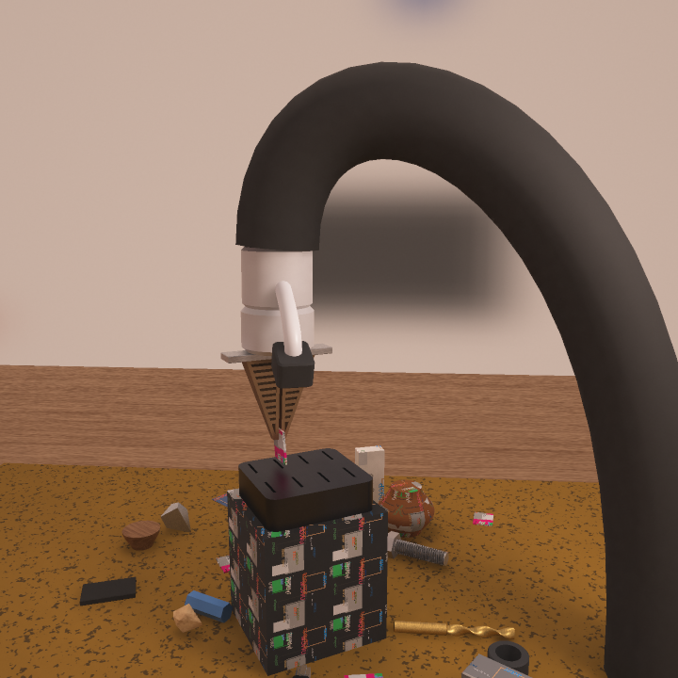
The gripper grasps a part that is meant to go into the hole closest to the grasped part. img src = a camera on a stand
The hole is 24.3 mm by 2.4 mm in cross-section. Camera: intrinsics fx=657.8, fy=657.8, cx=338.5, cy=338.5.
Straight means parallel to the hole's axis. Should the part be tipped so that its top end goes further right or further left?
right

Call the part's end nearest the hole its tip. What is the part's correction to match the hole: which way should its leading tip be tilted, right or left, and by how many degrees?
Left, 4 degrees

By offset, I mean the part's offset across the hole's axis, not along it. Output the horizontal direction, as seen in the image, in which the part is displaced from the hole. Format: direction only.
right

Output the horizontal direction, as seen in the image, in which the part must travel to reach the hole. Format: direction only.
left
